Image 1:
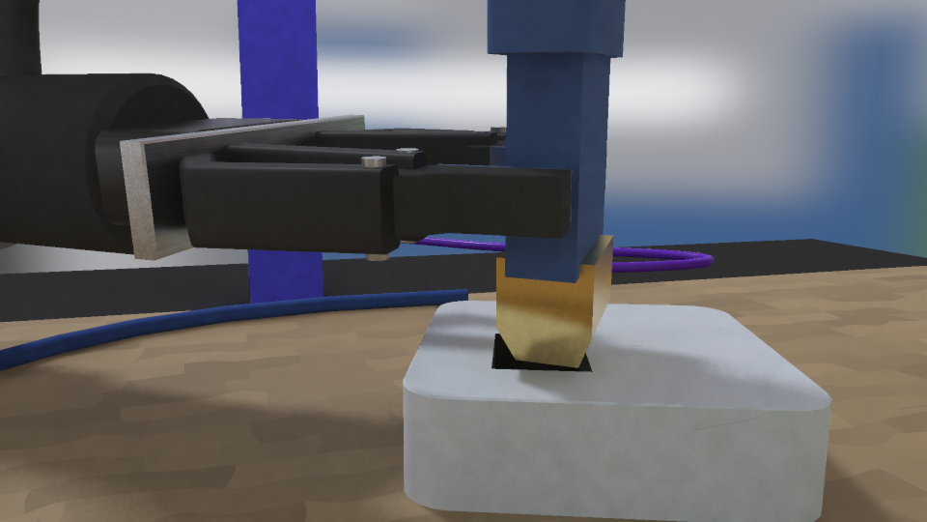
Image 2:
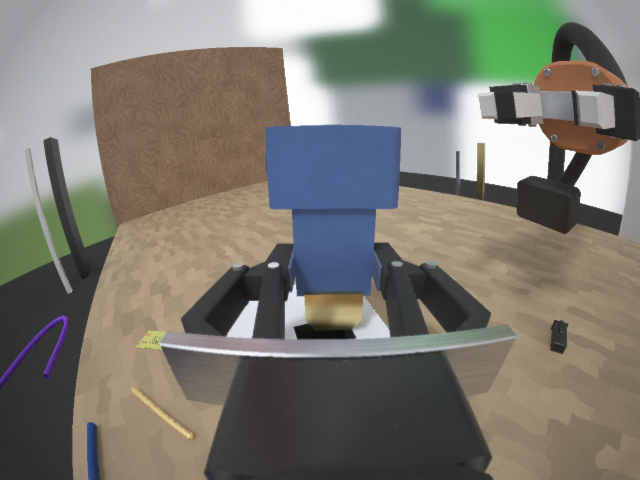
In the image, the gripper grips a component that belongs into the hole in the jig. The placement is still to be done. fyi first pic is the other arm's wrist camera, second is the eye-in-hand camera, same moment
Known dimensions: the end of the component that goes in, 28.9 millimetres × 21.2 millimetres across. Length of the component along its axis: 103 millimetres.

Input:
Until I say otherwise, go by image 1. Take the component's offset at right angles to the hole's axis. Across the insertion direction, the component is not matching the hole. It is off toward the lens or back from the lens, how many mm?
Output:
Toward the lens, 6 mm.
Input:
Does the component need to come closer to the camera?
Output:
No.
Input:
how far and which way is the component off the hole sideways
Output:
4 mm right
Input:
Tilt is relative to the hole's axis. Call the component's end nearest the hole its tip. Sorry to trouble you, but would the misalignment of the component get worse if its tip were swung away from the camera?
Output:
Yes
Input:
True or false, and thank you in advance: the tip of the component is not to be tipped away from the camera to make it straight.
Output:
True
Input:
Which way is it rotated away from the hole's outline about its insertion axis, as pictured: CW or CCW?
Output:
CW
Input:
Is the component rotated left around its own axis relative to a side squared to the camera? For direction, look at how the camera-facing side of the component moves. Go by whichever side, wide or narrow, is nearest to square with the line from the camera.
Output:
yes
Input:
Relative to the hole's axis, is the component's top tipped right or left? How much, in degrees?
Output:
0°
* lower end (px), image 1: (555, 348)
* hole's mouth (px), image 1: (539, 350)
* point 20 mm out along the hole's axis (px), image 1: (541, 272)
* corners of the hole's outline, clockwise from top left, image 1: (495, 333), (580, 335), (592, 371), (491, 368)
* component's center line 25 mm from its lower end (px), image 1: (558, 246)
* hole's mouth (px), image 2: (323, 332)
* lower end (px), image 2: (332, 322)
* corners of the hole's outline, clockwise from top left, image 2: (293, 326), (343, 314), (356, 338), (301, 352)
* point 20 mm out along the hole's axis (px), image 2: (319, 303)
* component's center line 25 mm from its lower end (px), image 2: (333, 284)
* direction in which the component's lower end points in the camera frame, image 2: [0.01, 0.92, 0.39]
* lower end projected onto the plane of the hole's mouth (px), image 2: (333, 325)
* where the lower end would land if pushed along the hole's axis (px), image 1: (555, 359)
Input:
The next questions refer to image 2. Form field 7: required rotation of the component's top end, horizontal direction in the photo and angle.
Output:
Left, 5°
